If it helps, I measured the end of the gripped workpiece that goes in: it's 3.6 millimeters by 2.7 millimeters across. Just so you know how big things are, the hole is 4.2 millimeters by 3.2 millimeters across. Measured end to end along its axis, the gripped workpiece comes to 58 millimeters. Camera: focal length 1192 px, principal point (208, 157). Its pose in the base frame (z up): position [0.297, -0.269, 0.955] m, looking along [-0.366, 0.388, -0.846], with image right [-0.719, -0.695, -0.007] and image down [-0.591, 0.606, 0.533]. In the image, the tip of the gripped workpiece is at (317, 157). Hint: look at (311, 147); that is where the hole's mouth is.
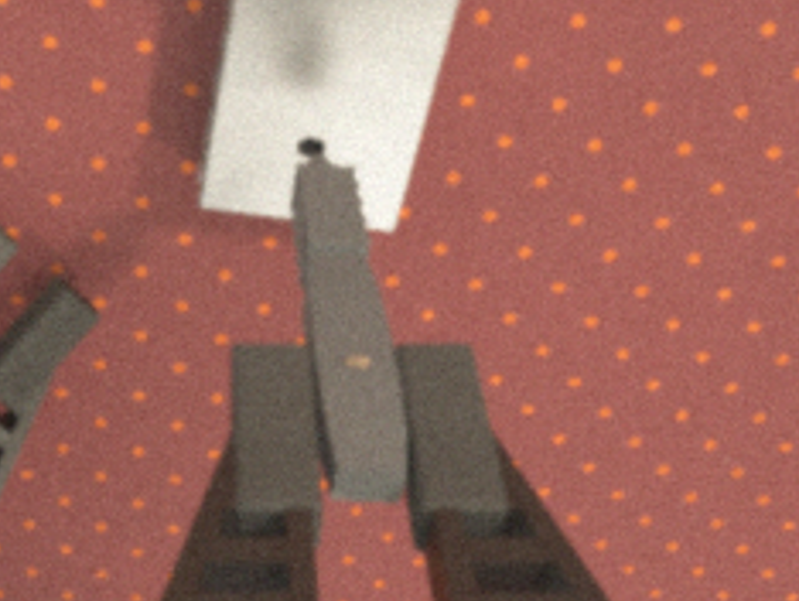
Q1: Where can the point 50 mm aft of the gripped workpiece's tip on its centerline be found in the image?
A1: (359, 425)

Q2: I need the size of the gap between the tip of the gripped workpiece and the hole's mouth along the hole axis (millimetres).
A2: 9.7 mm

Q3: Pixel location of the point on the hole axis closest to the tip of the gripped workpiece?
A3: (316, 184)

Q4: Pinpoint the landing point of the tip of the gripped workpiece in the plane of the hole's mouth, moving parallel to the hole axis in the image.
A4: (313, 122)

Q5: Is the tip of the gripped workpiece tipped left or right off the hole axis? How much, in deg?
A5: Left, 1 degree

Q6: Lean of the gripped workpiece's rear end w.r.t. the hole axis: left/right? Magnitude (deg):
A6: Right, 1 degree

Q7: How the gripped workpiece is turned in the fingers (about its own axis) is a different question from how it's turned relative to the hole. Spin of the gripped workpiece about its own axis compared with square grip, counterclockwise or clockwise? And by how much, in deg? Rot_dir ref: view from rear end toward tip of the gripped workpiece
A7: Unclear from this view: somewhere between 21 degrees clockwise and 17 degrees counterclockwise. A closer look or another angle would help.

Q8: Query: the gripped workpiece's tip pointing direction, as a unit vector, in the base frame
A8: [0.02, 0.00, -1.00]

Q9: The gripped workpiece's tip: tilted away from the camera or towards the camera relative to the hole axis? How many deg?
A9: Towards, 1 degree

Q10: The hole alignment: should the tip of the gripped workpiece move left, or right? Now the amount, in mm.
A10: Left, 0.7 mm

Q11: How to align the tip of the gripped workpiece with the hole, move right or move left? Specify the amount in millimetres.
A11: Left, 0.7 mm

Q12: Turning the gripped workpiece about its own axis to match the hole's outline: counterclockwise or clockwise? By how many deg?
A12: Hard to tell from this view: probably between 27 degrees clockwise and 11 degrees counterclockwise. I'd look again from closer, or from another side.

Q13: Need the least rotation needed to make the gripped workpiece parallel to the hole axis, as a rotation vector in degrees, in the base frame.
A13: [0, 1, 0]

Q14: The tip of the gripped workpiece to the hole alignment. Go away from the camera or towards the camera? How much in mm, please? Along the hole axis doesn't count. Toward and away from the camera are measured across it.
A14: Away, 4.3 mm
